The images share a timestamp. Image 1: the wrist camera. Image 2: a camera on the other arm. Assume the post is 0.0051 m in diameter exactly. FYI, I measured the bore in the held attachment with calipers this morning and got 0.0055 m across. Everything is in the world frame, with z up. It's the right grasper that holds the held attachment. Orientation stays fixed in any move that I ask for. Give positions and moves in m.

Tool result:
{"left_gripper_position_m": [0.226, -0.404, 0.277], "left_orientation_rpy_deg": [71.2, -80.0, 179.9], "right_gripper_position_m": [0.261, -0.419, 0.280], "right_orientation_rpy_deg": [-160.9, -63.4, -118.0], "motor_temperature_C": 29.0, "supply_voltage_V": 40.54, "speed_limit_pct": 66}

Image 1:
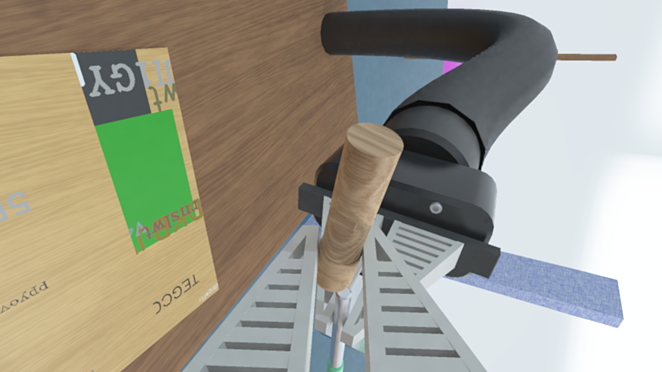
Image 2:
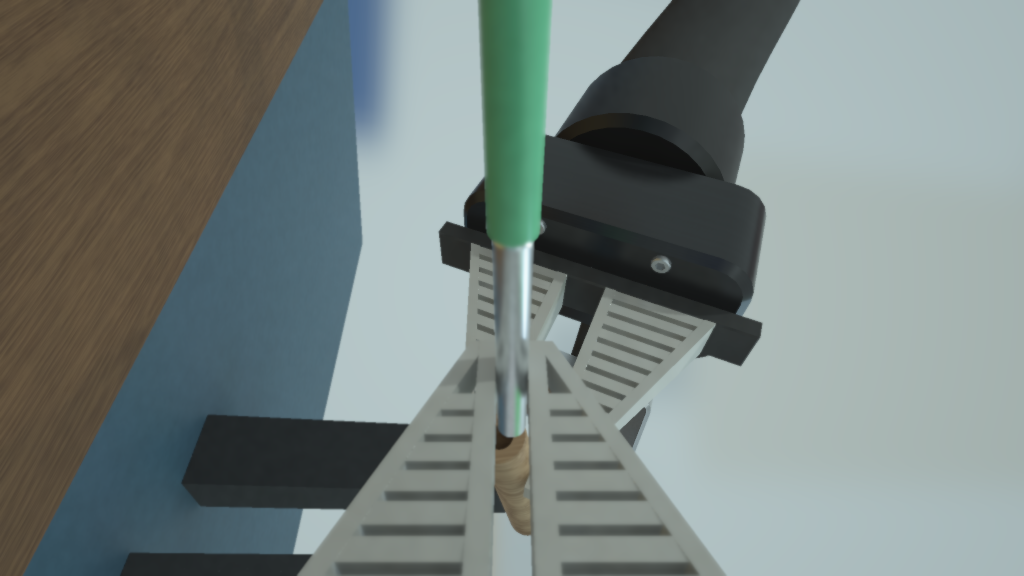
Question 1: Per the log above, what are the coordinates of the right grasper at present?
[0.261, -0.419, 0.280]
